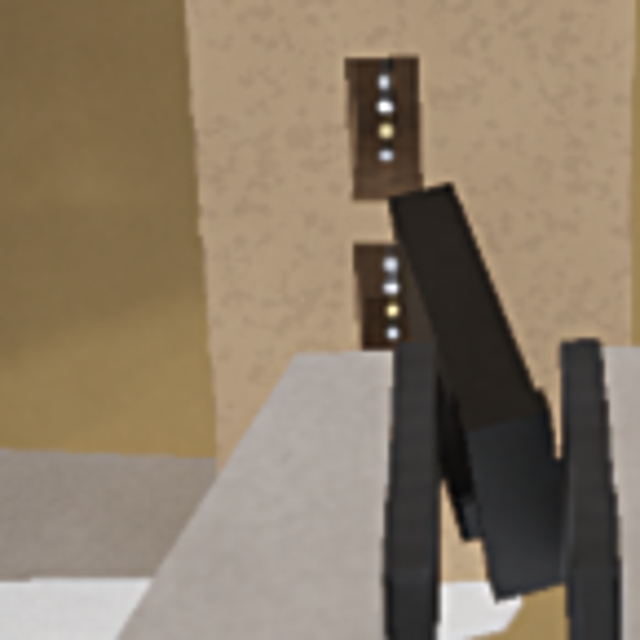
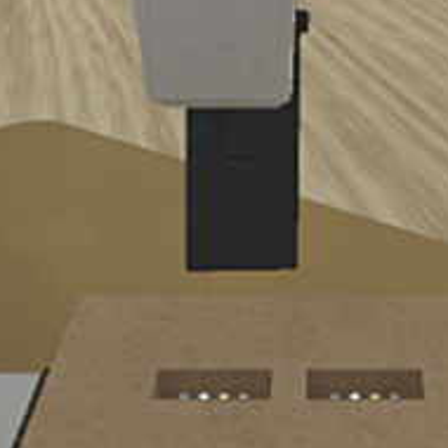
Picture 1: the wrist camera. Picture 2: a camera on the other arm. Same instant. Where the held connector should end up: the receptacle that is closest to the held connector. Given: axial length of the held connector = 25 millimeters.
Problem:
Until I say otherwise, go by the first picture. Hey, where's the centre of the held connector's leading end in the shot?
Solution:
x=430, y=255
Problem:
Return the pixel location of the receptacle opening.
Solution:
x=384, y=130
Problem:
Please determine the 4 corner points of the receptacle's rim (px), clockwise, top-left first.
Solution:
x=344, y=57, x=418, y=56, x=423, y=200, x=350, y=202
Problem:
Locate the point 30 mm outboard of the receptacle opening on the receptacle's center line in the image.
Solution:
x=365, y=393
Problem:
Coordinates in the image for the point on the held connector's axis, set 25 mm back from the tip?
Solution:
x=521, y=503
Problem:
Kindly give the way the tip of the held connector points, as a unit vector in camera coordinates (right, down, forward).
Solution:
[-0.23, -0.37, 0.90]
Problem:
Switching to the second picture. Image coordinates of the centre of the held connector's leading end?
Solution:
x=241, y=265
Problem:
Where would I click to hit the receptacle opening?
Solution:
x=213, y=384
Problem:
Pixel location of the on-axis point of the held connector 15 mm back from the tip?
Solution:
x=242, y=116
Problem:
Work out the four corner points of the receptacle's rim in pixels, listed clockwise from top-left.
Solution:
x=158, y=369, x=272, y=369, x=270, y=399, x=150, y=399
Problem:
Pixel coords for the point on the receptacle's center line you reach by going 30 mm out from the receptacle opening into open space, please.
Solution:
x=201, y=104
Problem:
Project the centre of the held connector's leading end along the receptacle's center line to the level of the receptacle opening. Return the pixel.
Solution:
x=244, y=365
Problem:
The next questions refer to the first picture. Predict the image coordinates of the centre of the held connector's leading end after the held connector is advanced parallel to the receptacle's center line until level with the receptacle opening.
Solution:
x=433, y=164
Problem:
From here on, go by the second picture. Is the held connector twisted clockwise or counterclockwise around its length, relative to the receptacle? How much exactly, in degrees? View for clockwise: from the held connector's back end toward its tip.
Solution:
Counterclockwise, 7 degrees
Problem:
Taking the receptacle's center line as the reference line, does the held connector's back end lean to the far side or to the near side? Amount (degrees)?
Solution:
Far side, 13 degrees
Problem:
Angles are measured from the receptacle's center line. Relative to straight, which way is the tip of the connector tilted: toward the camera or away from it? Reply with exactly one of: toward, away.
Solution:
toward
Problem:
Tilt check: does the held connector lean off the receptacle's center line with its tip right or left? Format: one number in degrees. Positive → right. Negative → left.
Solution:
-2
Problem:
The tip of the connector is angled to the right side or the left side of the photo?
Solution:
It is angled to the left side.
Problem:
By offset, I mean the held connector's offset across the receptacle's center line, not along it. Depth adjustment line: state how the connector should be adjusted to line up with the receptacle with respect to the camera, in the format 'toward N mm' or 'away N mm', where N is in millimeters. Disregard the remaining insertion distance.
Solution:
toward 3 mm
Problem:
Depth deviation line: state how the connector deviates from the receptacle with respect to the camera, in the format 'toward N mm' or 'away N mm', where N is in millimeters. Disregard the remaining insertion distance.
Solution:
away 3 mm
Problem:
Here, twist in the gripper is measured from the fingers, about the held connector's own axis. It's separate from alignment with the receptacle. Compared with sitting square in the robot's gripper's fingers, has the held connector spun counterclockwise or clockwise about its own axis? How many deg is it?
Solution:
Counterclockwise, 7 degrees
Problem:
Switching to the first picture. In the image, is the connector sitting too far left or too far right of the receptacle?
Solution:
Right
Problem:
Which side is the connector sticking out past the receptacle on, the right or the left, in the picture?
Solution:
right
